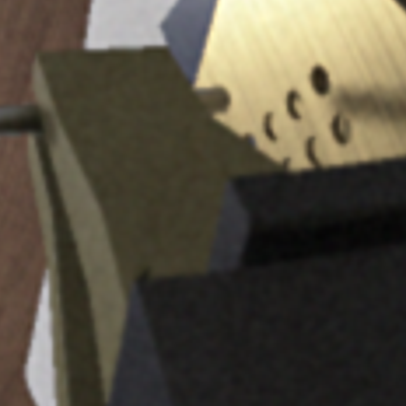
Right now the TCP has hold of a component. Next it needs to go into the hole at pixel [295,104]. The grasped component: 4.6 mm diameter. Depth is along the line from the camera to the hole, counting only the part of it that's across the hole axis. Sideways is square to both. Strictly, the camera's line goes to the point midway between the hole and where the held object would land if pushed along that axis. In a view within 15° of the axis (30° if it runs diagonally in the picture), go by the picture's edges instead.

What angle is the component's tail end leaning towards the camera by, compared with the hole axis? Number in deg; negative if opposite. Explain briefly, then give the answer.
Leading end at (224, 99)
30 mm back along its center line: (68, 115)
If it were straight, that would be at (58, 135)
The difference has a component of 10.8 px closer to the camera
At about 2.45 px/mm, that's 10.8 / 2.45 = 4.4 mm
Its tail end leans asin(4.4 / 30) = 8° that way, so its leading end points farther from the camera
Final answer: 8
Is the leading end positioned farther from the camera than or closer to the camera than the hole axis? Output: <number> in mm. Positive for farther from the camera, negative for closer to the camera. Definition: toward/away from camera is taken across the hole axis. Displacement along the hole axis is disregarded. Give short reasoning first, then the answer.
Leading end at (224, 99), hole at (295, 104)
Gap along the axis ≈ 10.2 mm
Pushed straight in, it lands at (274, 86)
Its miss has a component of 16.4 px farther from the camera
Scale that way ≈ 3.35 px/mm
Offset = 16.4 / 3.35 = 4.9 mm
Final answer: 4.9
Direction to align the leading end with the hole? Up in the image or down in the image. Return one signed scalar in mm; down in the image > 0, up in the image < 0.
3.8
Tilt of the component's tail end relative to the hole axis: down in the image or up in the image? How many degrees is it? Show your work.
Leading end at (224, 99)
30 mm back along its center line: (68, 115)
If it were straight, that would be at (58, 135)
The difference has a component of 16.7 px up in the image
At about 6.53 px/mm, that's 16.7 / 6.53 = 2.6 mm
Its tail end leans asin(2.6 / 30) = 5° that way, so its leading end points down in the image
Final answer: up, 5°
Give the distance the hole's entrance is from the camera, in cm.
16.8 cm
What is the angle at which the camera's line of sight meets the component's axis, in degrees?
51°
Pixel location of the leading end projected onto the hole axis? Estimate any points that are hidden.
(244, 118)
